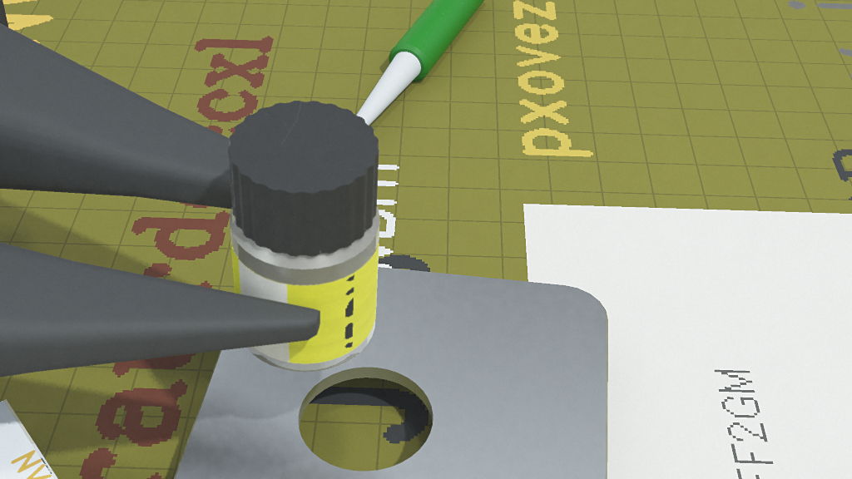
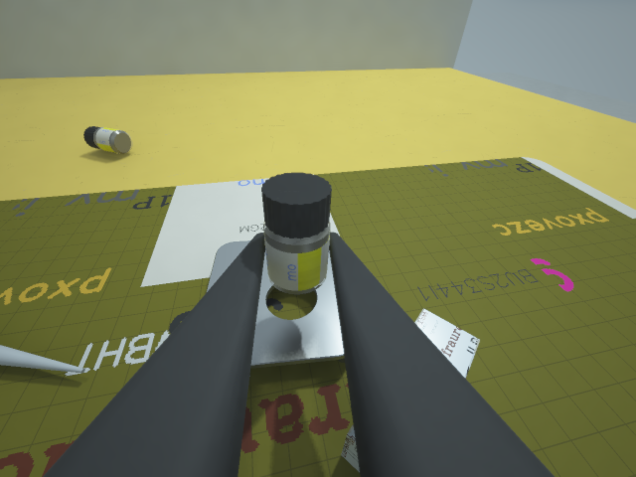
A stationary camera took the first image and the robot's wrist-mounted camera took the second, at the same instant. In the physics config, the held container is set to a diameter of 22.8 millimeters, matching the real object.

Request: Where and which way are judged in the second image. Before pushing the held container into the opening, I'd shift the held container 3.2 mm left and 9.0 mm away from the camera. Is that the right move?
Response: Not yet. Tilt the held container's tail end 3° toward the camera, pivoting on its bottom. Then make that move, and push it straight in.
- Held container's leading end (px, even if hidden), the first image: x=306, y=327
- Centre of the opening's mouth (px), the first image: x=365, y=416
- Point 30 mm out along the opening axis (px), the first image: x=362, y=298
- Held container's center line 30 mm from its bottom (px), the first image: x=304, y=191
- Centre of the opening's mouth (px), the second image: x=291, y=297
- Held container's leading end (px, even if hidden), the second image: x=297, y=275
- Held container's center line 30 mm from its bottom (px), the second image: x=297, y=211
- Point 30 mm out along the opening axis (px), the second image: x=288, y=251
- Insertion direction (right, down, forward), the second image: [-0.02, 0.76, 0.65]
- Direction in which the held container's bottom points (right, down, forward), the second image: [-0.04, 0.79, 0.61]
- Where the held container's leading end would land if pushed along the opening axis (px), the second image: x=299, y=312
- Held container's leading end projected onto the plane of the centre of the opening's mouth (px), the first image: x=313, y=424
